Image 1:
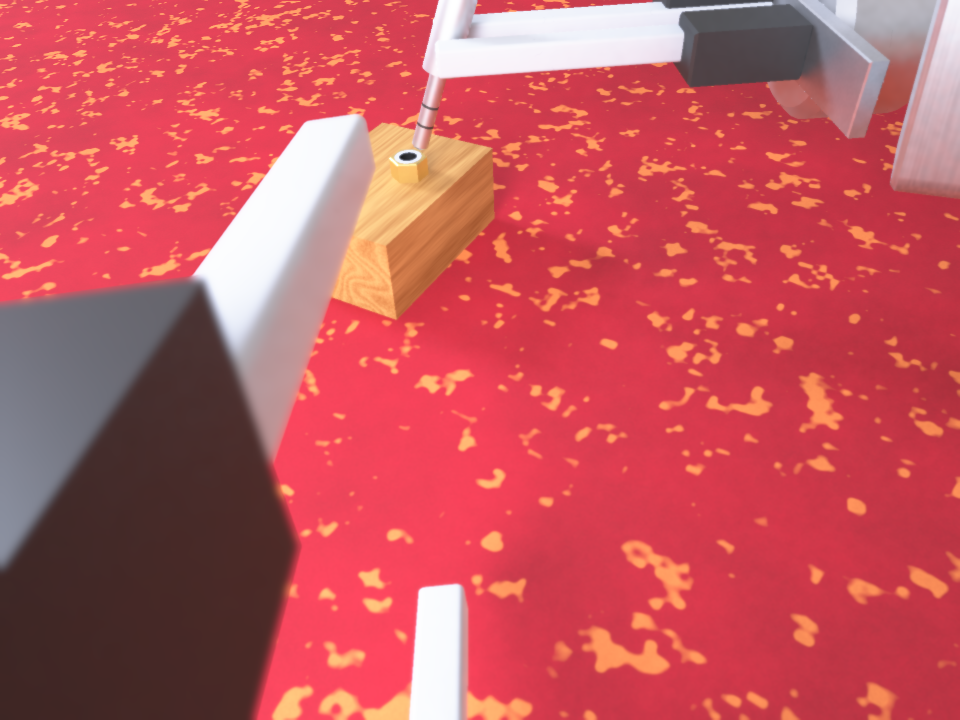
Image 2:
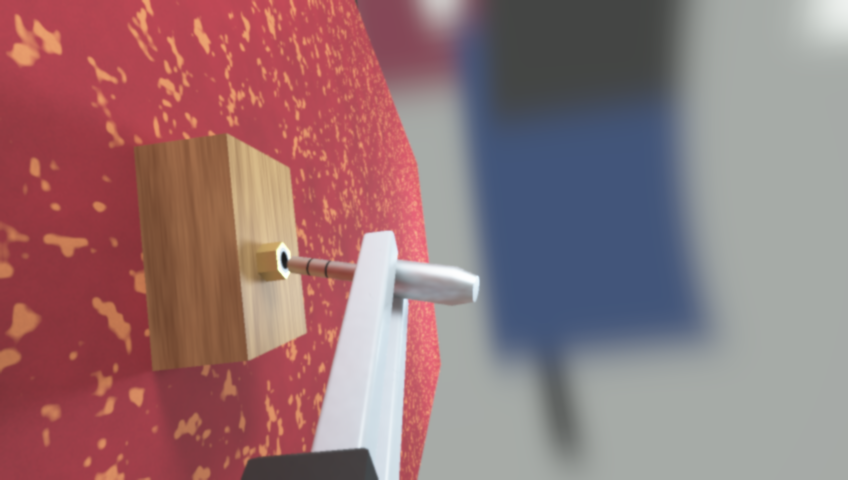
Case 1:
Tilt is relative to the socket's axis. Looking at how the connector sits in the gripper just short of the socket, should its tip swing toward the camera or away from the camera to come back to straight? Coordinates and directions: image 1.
Its tip should swing 2.2° away from the camera.
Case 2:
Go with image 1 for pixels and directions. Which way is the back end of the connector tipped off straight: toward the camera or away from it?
The back end is tipped away from the camera.
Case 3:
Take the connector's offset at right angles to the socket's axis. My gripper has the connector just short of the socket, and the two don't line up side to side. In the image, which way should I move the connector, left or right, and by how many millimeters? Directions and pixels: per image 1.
Left, 4.8 mm
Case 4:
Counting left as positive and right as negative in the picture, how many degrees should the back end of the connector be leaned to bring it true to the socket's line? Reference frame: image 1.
19.4°
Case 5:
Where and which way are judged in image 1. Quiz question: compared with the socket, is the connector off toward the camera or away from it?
Toward it
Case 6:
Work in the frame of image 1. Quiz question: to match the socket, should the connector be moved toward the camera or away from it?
Away from it
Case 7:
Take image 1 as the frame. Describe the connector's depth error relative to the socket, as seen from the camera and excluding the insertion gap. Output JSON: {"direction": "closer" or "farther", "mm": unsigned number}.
{"direction": "closer", "mm": 1.0}
